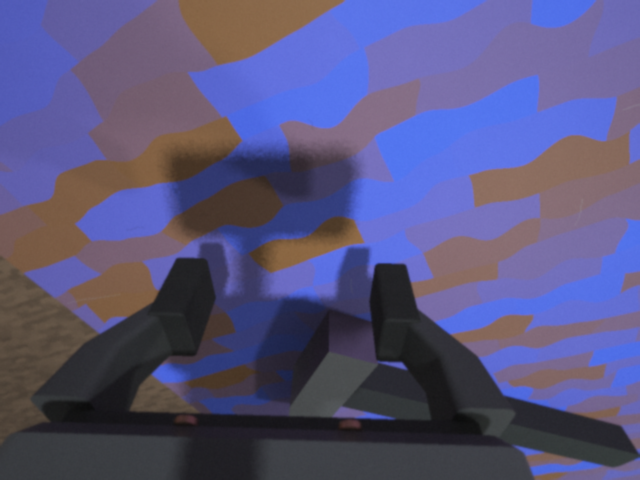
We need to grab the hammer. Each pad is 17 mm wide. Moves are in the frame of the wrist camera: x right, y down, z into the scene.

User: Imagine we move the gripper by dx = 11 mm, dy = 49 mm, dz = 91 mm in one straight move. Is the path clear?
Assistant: No

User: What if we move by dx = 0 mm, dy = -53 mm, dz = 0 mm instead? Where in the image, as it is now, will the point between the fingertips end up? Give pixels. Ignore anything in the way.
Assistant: (291, 131)

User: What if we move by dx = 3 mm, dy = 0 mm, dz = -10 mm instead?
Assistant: (299, 285)
